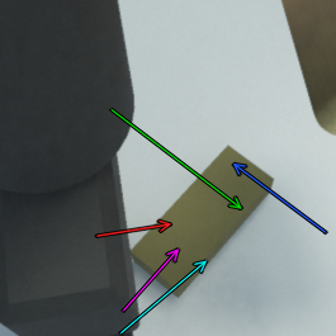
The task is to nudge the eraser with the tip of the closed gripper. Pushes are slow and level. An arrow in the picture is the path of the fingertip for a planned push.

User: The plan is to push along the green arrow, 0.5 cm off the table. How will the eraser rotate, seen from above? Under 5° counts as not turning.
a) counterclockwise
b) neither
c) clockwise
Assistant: c
